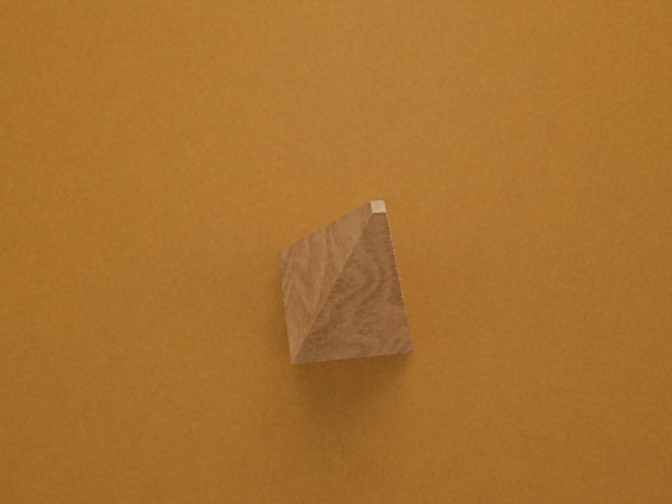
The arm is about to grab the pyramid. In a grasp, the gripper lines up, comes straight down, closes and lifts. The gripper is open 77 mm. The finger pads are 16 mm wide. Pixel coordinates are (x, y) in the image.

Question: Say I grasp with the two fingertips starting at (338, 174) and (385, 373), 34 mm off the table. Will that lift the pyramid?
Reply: Yes
